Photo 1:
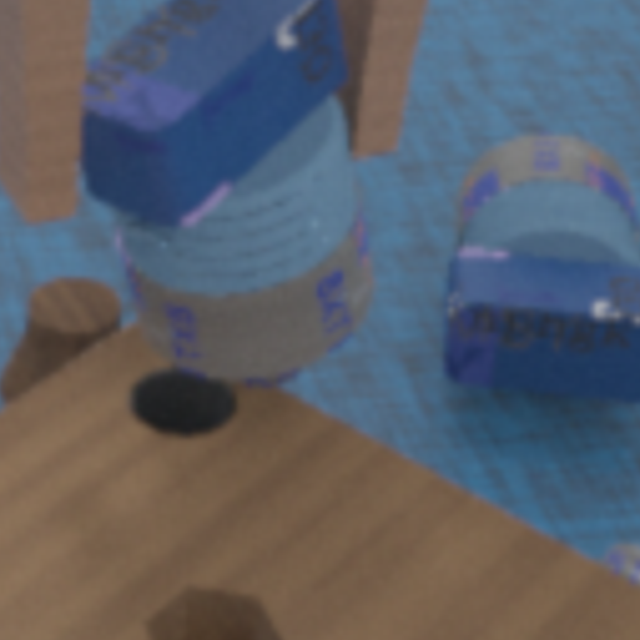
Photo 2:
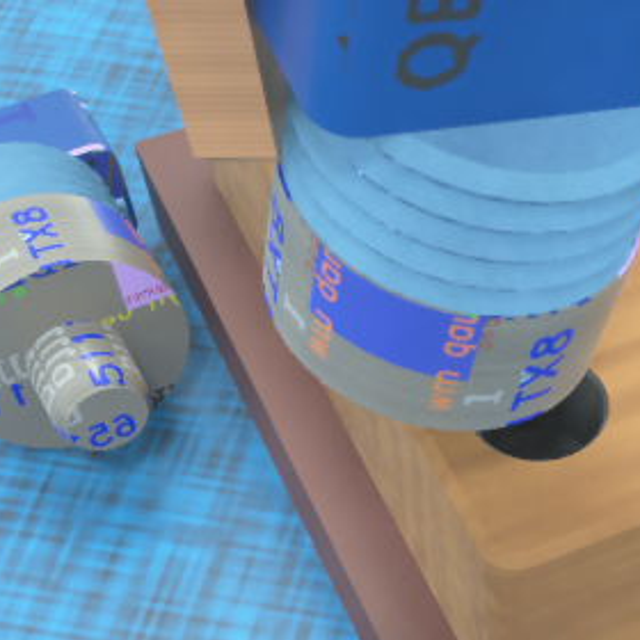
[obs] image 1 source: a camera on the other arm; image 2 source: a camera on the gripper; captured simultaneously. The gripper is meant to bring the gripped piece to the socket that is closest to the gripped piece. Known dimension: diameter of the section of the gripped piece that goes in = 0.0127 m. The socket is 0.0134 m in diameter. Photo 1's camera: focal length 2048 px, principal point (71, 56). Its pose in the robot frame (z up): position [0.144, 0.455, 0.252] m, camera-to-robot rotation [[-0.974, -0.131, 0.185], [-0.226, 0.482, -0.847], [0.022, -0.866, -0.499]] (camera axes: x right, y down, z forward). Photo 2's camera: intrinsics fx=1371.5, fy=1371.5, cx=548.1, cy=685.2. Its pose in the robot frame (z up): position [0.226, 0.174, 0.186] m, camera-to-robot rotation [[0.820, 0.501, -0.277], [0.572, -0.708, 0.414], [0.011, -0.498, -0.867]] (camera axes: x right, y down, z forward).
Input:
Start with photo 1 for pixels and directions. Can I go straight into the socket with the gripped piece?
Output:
Not yet. Tilt the gripped piece's back end 13° to the right and 6° away from the viewer, pivoting on its tip. Move the gripped piece 10.7 mm to the left and 5.7 mm toward the viewer. Then push it straight in.
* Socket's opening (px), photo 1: (182, 401)
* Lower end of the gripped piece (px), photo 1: (268, 360)
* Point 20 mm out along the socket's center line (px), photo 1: (190, 275)
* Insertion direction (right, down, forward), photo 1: [-0.02, 0.87, 0.50]
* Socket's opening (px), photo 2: (538, 405)
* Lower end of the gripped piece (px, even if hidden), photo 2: (413, 379)
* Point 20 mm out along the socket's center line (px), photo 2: (539, 249)
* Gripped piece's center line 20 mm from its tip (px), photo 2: (453, 224)
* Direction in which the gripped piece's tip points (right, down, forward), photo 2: [-0.25, 0.47, 0.85]
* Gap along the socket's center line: 3.4 mm
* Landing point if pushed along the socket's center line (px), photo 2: (416, 403)
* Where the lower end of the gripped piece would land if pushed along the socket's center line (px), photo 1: (266, 380)
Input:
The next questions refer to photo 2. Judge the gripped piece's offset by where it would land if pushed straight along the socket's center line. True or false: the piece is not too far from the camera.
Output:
False
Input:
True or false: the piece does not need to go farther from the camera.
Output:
True
